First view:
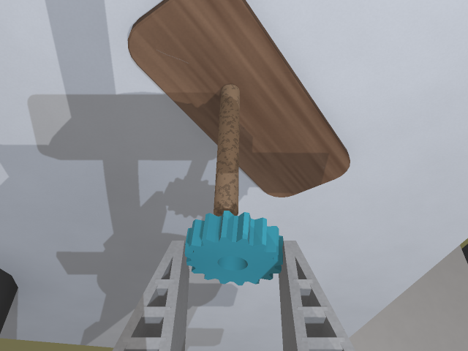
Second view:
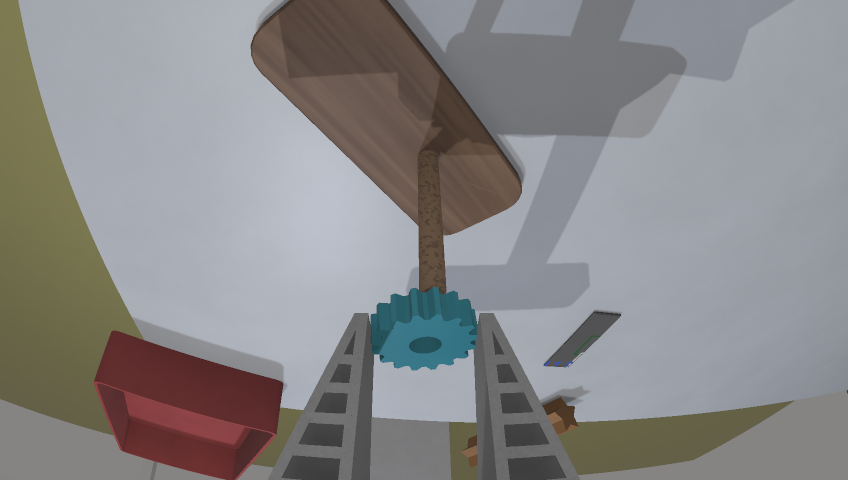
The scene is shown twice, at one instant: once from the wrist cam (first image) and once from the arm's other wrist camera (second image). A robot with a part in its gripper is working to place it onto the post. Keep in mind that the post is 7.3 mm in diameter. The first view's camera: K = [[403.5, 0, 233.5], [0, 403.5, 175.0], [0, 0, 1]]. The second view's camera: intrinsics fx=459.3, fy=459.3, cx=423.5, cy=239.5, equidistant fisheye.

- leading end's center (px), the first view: (235, 238)
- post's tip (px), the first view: (225, 214)
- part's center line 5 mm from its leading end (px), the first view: (233, 254)
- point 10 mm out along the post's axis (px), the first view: (224, 244)
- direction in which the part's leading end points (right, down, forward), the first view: [0.08, -0.77, 0.64]
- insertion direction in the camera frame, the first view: [0.02, -0.75, 0.66]
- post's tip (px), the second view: (432, 294)
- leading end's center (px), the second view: (422, 319)
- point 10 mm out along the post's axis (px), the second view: (434, 326)
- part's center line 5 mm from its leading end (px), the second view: (424, 335)
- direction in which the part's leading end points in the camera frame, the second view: [-0.08, -0.72, 0.69]
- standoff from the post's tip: 7.9 mm
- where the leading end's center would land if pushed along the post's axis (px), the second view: (422, 293)
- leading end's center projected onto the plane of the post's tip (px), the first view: (235, 214)
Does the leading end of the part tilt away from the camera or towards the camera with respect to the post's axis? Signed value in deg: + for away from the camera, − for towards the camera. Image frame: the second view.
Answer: 1
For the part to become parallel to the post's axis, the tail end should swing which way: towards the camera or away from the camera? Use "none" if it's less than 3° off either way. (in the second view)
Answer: none
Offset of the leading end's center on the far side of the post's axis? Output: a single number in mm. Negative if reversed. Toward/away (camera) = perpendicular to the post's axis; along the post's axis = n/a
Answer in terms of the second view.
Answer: -0.2
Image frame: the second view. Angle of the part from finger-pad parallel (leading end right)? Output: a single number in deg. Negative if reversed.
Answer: -5
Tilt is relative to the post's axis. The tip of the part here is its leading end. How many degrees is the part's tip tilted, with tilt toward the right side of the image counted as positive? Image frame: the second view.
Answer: -4°
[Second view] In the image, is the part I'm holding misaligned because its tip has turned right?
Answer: No
